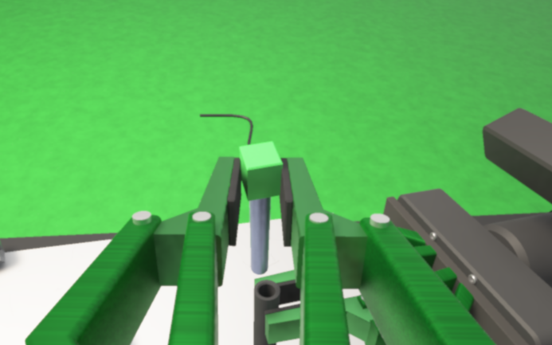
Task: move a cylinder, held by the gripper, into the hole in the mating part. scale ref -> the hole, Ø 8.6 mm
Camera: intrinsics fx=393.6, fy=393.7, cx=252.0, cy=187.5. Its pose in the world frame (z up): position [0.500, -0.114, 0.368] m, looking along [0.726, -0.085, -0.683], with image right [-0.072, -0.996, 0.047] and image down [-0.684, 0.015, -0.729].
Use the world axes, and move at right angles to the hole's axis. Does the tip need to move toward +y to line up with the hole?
No
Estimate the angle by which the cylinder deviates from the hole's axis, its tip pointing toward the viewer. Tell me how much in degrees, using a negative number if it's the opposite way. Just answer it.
-12
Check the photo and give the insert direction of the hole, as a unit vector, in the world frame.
[-0.15, -0.03, -0.99]
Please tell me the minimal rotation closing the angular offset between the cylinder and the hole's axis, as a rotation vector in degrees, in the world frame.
[2, 11, -1]
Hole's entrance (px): (266, 289)
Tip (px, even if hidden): (259, 268)
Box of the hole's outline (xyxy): [258, 283, 275, 296]
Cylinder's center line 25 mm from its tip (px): (259, 236)
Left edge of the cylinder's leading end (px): (252, 268)
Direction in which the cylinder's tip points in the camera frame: [0.01, 0.69, 0.72]
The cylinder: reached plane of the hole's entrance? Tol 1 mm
No
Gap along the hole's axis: 15.1 mm
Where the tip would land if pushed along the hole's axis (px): (259, 289)
